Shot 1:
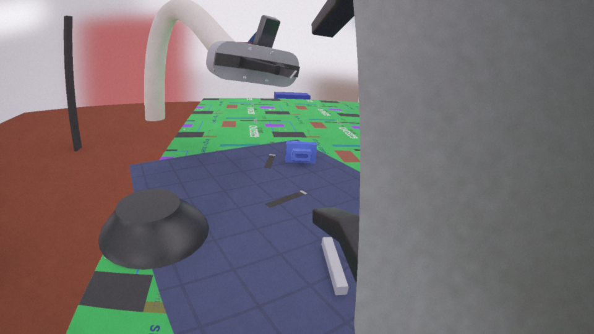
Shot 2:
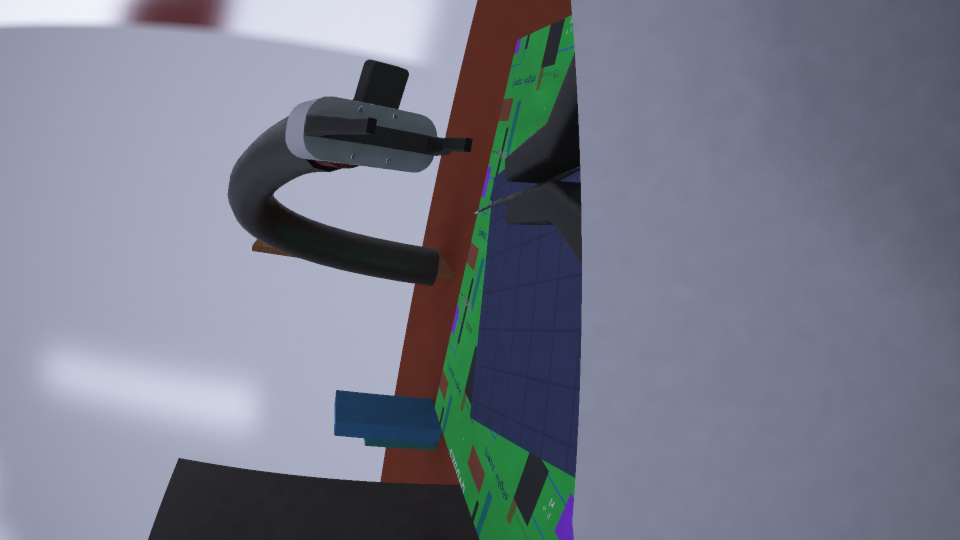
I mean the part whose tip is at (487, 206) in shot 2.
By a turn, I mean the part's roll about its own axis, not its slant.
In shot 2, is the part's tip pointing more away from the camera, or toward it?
Away

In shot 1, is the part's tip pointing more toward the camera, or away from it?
Toward

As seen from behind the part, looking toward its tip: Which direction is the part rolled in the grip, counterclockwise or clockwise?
Counterclockwise
